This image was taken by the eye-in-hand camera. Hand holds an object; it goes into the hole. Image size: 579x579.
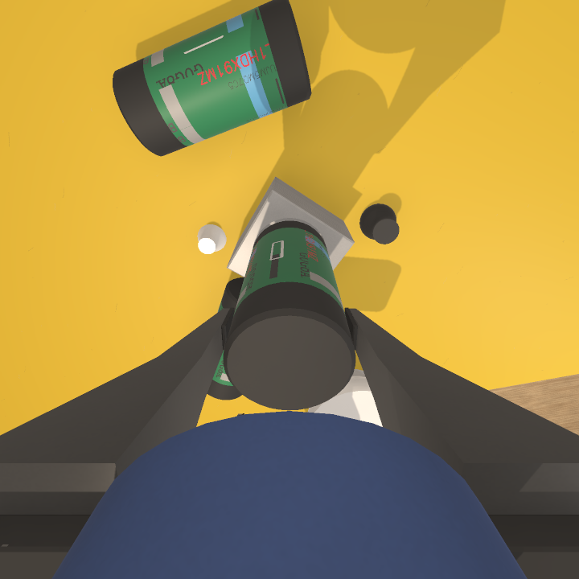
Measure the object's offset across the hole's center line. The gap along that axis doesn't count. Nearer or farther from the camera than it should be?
nearer

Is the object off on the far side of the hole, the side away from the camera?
No
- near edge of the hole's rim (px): x=289, y=218
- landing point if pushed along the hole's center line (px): x=289, y=252
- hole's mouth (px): x=289, y=254
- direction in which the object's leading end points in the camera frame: [0.00, -0.48, 0.88]
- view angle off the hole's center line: 23 degrees
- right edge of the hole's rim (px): x=326, y=254

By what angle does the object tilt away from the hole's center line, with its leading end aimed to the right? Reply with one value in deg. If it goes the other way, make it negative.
0
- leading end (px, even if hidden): x=289, y=256
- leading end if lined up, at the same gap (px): x=289, y=257
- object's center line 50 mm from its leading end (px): x=289, y=289
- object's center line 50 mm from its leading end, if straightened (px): x=289, y=289
